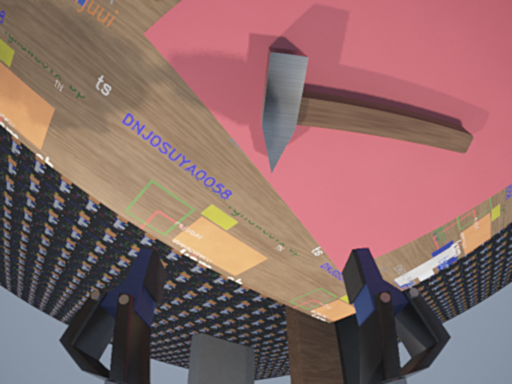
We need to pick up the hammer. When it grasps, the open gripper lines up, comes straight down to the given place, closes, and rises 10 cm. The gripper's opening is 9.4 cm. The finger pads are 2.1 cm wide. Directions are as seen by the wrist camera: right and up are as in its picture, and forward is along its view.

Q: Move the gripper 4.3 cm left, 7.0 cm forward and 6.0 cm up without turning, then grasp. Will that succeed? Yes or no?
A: No
